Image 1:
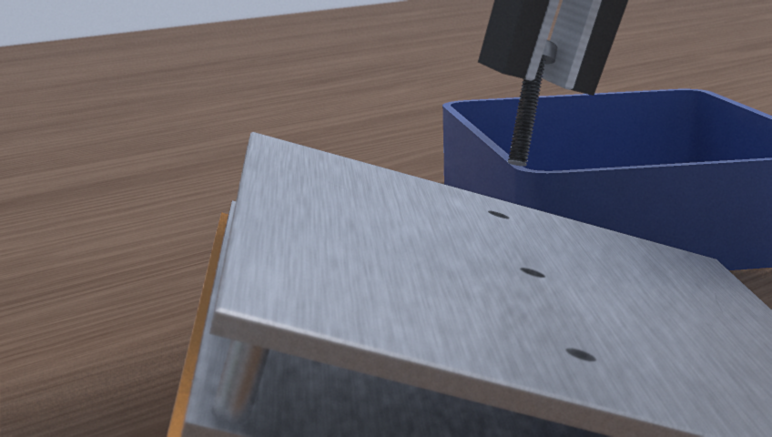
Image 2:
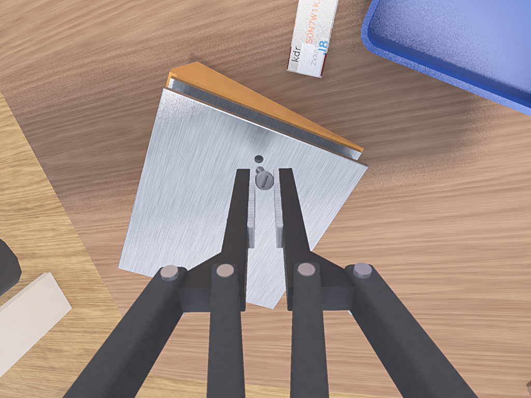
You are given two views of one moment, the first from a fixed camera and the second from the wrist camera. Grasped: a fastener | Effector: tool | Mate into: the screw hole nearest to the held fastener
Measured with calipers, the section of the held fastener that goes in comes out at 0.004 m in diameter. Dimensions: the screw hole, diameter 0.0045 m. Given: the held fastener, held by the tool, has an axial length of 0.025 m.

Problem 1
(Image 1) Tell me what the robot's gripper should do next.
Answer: Swing the fastener's rear end 7° right and 20° to the near side, pivoting on its tip. Then push it straight in.
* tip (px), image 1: [517, 163]
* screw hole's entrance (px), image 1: [498, 214]
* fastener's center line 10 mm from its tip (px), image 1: [525, 115]
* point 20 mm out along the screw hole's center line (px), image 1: [529, 119]
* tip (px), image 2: [259, 170]
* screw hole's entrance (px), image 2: [258, 159]
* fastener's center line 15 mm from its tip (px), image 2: [262, 176]
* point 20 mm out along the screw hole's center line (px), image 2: [258, 181]
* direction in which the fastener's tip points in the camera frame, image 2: [-0.08, -0.25, 0.96]
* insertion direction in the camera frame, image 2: [0.00, -0.57, 0.82]
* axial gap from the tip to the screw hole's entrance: 11 mm
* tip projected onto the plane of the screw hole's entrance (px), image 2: [260, 159]
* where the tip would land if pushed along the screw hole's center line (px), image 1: [500, 215]

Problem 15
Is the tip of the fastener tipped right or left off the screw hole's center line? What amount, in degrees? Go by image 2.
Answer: left, 4°
